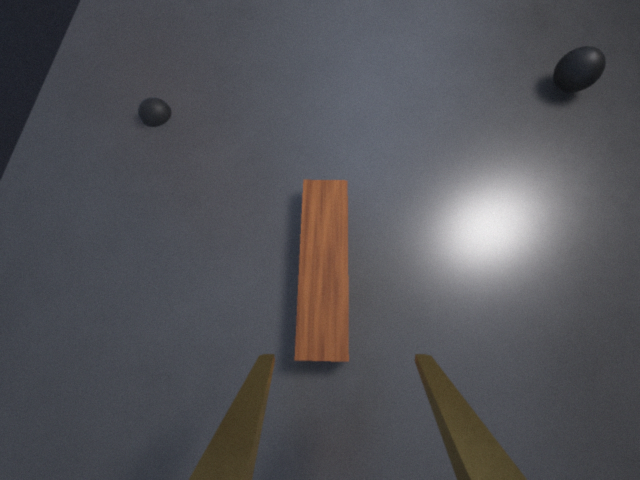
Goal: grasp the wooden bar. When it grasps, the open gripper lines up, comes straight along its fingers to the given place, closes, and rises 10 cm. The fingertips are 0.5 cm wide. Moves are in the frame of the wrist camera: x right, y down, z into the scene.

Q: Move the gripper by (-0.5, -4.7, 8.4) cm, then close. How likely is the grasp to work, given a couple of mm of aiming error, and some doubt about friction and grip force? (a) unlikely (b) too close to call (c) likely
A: a

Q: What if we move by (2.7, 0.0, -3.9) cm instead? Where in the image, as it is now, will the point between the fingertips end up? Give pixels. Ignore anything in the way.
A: (426, 397)

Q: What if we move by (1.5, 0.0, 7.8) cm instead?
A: (356, 318)
